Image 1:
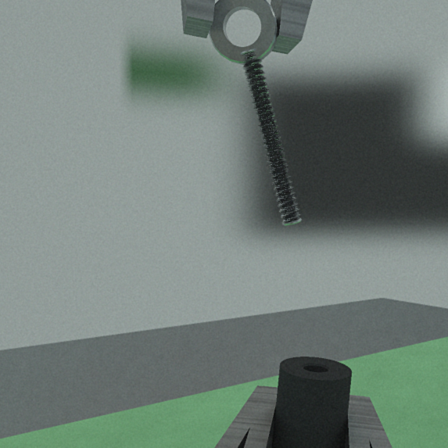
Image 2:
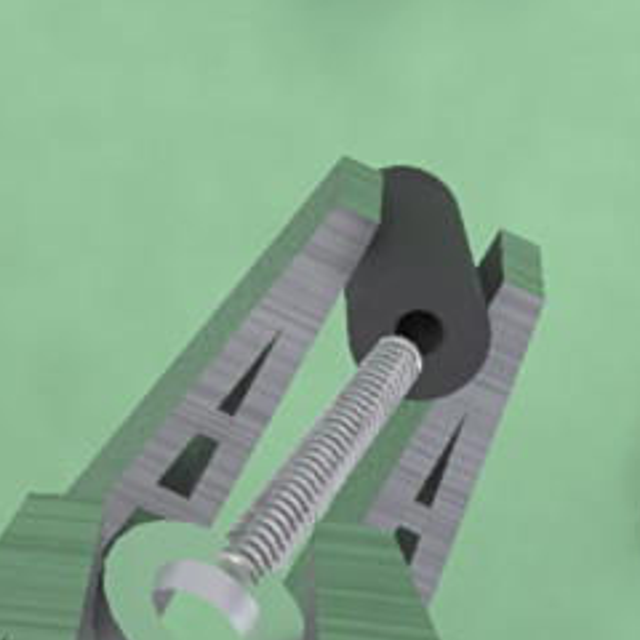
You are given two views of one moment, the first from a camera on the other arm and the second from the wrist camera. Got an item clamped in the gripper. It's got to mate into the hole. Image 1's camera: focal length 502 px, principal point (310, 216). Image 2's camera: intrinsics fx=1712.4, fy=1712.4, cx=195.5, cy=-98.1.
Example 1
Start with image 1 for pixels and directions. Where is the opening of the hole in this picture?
(315, 367)

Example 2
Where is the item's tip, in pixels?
(292, 223)

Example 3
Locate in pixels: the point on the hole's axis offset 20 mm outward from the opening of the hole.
(326, 259)

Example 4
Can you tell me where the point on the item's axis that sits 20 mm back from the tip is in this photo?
(267, 123)

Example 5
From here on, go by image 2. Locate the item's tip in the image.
(398, 359)

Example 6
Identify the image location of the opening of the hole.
(419, 334)

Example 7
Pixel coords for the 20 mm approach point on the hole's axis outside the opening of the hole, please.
(437, 438)

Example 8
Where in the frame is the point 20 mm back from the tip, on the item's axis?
(308, 478)

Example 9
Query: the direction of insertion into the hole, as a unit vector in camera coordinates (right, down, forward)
[0.06, -0.18, 0.98]

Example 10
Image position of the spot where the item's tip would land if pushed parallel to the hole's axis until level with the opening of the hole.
(381, 236)

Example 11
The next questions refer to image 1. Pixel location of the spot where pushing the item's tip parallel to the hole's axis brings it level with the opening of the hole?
(279, 352)

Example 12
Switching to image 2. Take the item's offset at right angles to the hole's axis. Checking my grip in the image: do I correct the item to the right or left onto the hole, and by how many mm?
Right, 2.1 mm

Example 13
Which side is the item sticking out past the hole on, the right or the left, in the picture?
left

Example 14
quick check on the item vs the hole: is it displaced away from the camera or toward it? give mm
toward the camera, 10.0 mm

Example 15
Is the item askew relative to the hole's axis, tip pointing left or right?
right

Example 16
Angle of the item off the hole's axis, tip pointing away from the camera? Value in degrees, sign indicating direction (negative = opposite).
3.7

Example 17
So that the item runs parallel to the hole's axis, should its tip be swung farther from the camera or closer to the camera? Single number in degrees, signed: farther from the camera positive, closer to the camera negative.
-3.7

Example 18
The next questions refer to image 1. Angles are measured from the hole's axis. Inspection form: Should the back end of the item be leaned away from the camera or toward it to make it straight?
The back end should be leaned 8.3° away from the camera.

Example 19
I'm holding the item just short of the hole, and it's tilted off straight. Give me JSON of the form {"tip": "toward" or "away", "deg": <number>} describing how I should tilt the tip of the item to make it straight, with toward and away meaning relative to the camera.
{"tip": "toward", "deg": 8.3}
